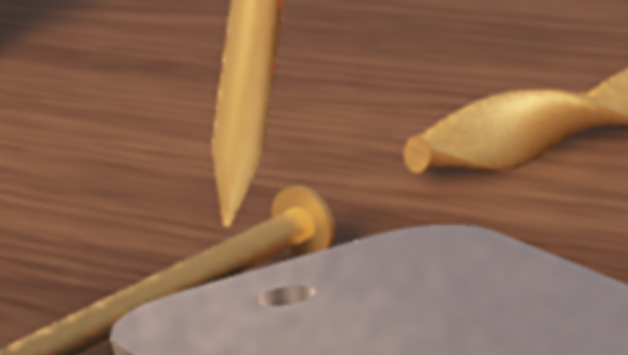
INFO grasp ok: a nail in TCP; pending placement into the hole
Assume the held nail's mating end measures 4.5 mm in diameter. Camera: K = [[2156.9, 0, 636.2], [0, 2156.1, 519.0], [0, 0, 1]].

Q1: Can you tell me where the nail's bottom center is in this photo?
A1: (226, 224)
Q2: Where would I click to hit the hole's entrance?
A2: (285, 295)
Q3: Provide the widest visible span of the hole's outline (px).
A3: 59
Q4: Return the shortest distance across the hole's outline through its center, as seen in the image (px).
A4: 19
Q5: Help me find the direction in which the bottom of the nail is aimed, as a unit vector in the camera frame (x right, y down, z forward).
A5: [-0.20, 0.92, 0.33]
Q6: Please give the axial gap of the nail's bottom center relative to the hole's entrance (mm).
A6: 8
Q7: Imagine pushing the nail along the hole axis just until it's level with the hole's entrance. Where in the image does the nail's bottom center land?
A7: (242, 306)
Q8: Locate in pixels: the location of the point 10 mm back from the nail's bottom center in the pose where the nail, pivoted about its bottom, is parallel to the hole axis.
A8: (205, 116)
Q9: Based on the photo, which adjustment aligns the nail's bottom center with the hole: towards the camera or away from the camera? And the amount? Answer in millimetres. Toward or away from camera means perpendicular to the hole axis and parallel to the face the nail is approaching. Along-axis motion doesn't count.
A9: 1 mm away
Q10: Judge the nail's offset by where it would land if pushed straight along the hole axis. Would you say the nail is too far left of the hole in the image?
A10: Yes
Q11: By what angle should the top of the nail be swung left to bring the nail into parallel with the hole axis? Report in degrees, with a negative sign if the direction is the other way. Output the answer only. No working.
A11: 18.2
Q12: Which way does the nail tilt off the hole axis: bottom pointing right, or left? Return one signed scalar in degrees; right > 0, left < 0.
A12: -18.2
